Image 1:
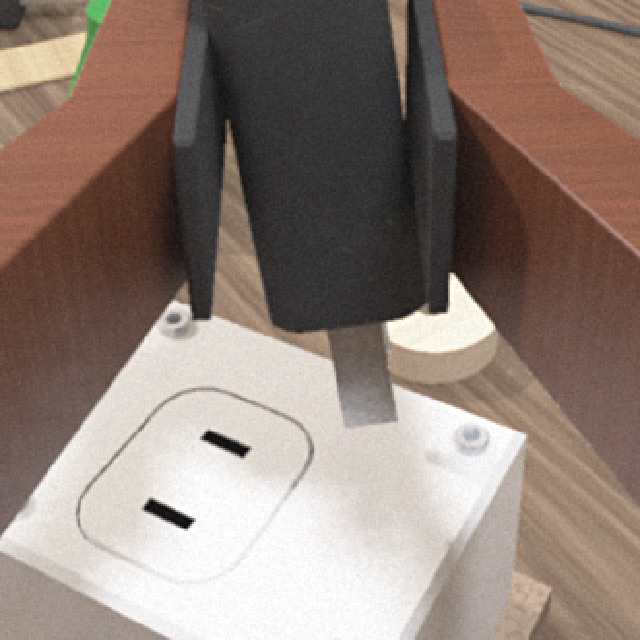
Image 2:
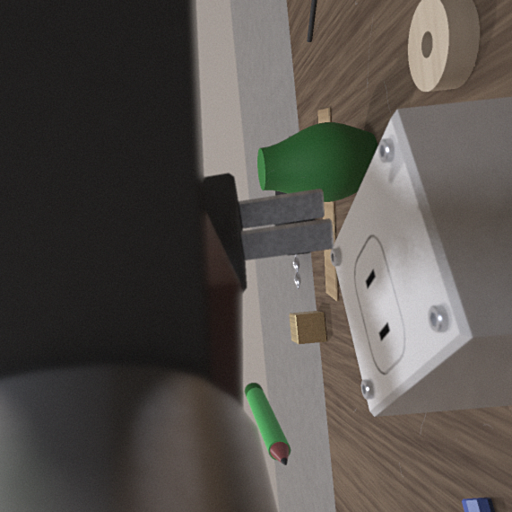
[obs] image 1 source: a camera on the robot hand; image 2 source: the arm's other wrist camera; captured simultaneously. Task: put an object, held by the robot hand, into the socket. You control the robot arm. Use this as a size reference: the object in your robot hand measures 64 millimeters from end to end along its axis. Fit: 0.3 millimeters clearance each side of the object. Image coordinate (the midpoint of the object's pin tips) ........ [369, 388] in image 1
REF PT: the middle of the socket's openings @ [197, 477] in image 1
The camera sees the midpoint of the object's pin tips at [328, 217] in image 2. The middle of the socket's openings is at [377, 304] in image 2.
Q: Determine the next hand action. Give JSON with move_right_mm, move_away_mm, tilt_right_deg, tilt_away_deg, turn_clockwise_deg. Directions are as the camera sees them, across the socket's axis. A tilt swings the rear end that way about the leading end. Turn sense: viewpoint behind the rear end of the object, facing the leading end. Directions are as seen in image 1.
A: {"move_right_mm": -21.8, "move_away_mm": -2.1, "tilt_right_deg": 7, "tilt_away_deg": -8, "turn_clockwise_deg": 30}
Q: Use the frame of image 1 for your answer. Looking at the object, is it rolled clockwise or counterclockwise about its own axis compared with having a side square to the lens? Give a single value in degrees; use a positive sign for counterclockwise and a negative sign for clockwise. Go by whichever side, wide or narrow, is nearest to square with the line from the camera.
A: -4
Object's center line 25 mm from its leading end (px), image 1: [339, 214]
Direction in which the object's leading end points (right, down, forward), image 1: [0.15, 0.89, 0.44]
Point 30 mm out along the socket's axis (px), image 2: [241, 317]
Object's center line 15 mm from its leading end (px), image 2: [254, 228]
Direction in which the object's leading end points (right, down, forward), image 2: [0.97, -0.13, -0.23]
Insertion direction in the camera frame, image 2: [0.99, -0.10, -0.05]
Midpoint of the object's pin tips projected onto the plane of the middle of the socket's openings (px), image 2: [384, 212]
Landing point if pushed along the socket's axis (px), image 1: [369, 453]
